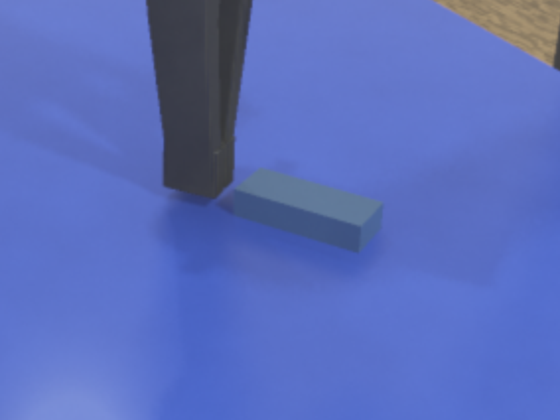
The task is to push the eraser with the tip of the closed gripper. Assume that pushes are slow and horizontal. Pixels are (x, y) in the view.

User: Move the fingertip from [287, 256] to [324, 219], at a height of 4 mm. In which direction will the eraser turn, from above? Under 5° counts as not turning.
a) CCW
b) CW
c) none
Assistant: a
